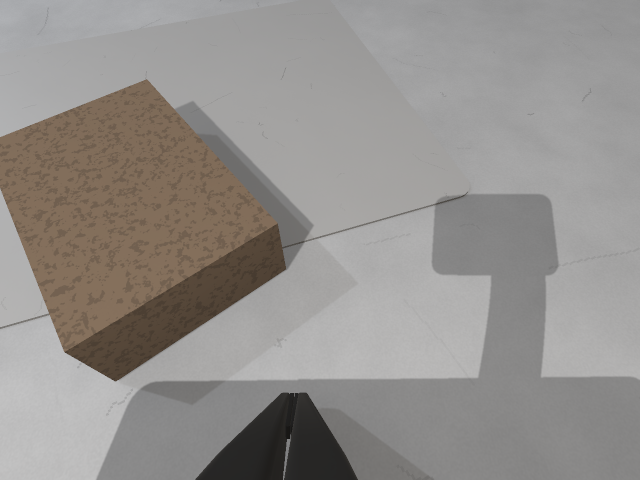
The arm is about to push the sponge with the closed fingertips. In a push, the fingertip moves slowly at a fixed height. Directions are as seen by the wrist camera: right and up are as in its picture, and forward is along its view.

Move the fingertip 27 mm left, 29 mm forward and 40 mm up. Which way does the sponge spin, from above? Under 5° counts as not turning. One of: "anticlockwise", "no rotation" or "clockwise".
anticlockwise
